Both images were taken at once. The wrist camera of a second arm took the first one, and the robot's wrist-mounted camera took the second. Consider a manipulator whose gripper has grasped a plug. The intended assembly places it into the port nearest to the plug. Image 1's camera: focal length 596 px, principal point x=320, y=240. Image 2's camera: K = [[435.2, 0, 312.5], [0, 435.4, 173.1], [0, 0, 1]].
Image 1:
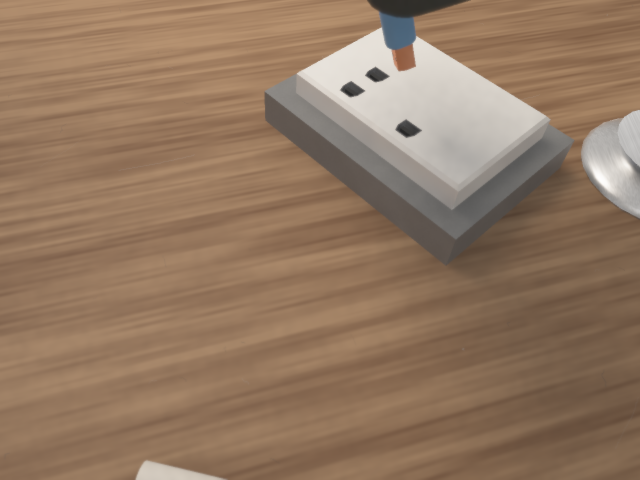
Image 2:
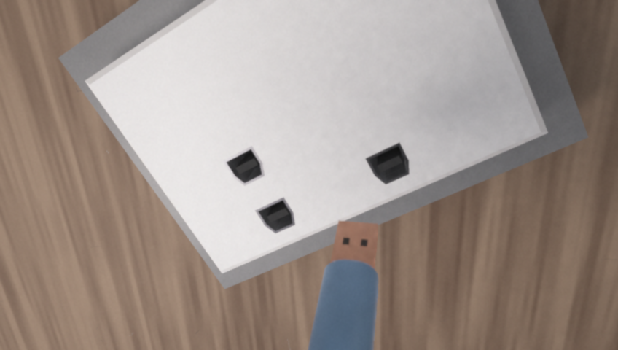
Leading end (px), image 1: x=404, y=65
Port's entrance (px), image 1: x=407, y=129
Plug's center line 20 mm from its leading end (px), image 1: x=397, y=23
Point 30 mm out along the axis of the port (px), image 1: x=419, y=75
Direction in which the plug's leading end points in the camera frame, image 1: [0.24, 0.58, 0.78]
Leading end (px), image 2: x=358, y=233
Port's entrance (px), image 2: x=389, y=165
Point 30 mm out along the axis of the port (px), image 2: x=394, y=218
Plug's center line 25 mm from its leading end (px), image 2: x=342, y=343
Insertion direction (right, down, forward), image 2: [0.13, -0.38, 0.92]
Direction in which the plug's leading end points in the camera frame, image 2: [0.19, -0.62, 0.76]
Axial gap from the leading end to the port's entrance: 30.1 mm
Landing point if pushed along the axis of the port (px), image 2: x=361, y=177
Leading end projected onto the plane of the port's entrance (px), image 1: x=393, y=119

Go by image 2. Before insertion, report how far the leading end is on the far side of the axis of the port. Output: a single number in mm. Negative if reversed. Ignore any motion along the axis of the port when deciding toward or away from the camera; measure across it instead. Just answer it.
3.6

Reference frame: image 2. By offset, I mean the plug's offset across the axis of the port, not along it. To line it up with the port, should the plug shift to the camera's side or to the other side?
the camera's side

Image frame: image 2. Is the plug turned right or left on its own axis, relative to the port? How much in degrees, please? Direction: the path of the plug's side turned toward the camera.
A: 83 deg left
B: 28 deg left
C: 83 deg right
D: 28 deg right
D

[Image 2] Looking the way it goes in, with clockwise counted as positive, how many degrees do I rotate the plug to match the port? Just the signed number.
-28

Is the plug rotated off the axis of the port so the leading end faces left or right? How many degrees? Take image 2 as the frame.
Right, 5 deg

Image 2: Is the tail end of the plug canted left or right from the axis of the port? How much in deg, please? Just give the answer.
Left, 5 deg

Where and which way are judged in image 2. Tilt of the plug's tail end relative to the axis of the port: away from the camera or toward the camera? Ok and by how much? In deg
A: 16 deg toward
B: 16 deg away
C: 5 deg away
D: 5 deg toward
B

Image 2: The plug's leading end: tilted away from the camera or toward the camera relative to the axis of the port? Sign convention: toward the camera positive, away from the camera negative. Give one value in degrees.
16

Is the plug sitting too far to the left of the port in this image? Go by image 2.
Yes

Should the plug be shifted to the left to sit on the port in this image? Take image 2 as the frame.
No
